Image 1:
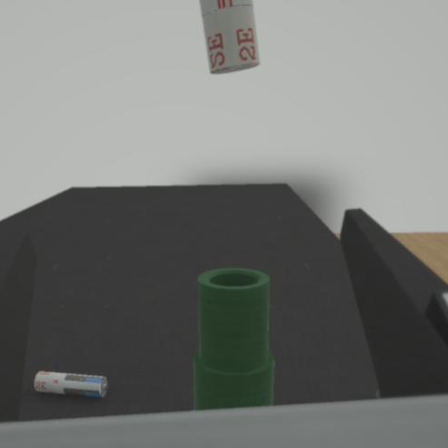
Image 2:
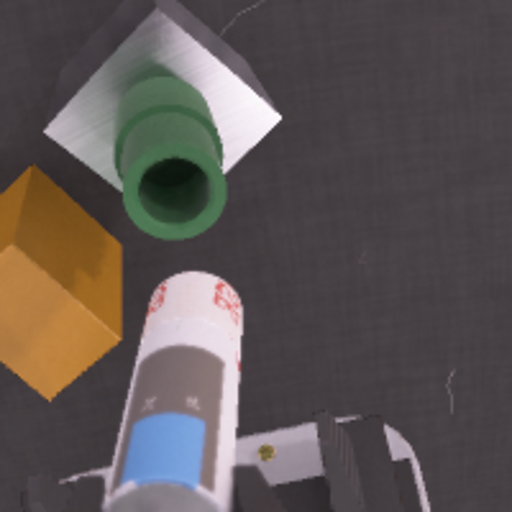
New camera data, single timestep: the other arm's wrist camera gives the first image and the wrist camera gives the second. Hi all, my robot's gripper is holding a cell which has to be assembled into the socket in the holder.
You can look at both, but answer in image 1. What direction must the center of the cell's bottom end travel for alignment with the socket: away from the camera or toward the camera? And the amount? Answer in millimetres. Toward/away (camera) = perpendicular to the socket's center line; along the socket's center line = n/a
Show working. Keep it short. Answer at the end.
Image 1: leading end at (235, 69), socket at (233, 277)
Image 2: leading end at (195, 312), socket at (174, 192)
Let g be the gap along the axis, d the offset away from image 1's camera, and s the offset to the right in image 1
s ≈ 0.3 mm
In image 1 it looks 58.6 mm out along the axis: 0.96 g + 0.3 d = 58.6
In image 2 it looks 18.7 mm out along the axis: 0.34 g - 0.94 d - 0.01 s = 18.7
Solving: g = 60.4 mm, d = 2.0 mm
So: 2.0 mm toward
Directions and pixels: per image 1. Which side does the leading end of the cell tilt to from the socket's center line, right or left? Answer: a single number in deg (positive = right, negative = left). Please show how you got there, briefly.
Leading end at (235, 69)
10 mm back along its center line: (230, 31)
If it were straight, that would be at (235, 30)
The difference has a component of 5.1 px left
At about 3.64 px/mm, that's 5.1 / 3.64 = 1.4 mm
Its rear end leans asin(1.4 / 10) = 8° that way, so its leading end points right
So: 8
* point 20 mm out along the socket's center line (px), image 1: (233, 214)
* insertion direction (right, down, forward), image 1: [0.03, 0.96, 0.29]
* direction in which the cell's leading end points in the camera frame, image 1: [0.17, 0.95, 0.26]
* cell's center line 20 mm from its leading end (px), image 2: (185, 381)
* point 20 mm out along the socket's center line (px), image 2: (180, 227)
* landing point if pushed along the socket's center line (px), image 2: (174, 183)
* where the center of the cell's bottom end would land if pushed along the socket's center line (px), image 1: (234, 275)
